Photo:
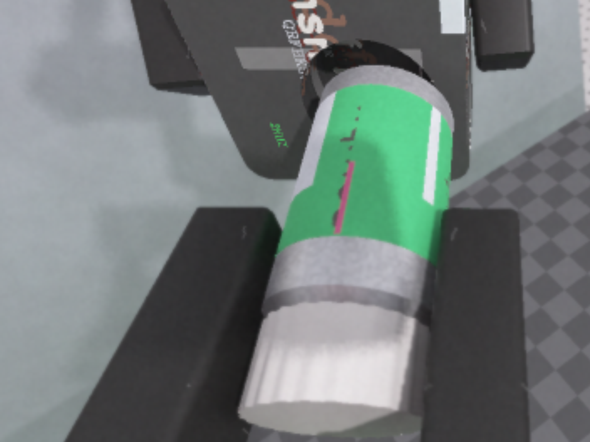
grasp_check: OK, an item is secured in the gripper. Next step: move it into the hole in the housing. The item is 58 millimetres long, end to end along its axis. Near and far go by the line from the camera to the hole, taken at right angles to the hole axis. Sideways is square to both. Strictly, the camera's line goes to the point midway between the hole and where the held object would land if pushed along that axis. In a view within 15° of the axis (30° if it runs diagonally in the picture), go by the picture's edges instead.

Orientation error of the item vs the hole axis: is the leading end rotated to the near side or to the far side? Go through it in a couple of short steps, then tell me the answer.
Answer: Leading end at [389, 112]
50 mm back along its center line: [347, 363]
If it were straight, that would be at [334, 339]
The difference has a component of 26.7 px to the far side
At about 3.51 px/mm, that's 26.7 / 3.51 = 7.6 mm
Its rear end leans asin(7.6 / 50) = 9° that way, so its leading end points to the near side
Answer: near side
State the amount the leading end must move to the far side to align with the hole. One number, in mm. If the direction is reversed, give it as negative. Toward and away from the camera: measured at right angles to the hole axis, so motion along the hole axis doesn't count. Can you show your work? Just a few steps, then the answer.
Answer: Leading end at [389, 112], hole at [372, 105]
Gap along the axis ≈ 2.8 mm
Pushed straight in, it lands at [391, 104]
Its miss has a component of 7.4 px to the near side
Scale that way ≈ 4.16 px/mm
Offset = 7.4 / 4.16 = 1.8 mm
Answer: 1.8
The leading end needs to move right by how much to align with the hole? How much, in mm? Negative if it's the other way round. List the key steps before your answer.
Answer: Leading end at [389, 112], hole at [372, 105]
Gap along the axis ≈ 2.8 mm
Pushed straight in, it lands at [391, 104]
Its miss has a component of 18.2 px right
Scale that way ≈ 5.23 px/mm
Offset = 18.2 / 5.23 = 3.5 mm
Answer: -3.5
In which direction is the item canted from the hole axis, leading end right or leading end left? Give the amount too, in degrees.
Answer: left, 3°
